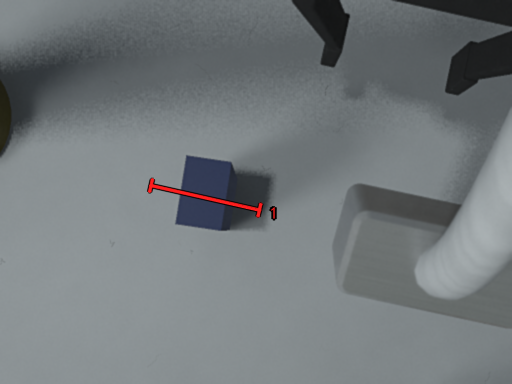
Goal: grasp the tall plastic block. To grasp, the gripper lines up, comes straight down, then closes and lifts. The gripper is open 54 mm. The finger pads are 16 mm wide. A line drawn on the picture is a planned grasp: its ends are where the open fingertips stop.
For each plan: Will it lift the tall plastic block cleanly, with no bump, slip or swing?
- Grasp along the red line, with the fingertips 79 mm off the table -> Yes.
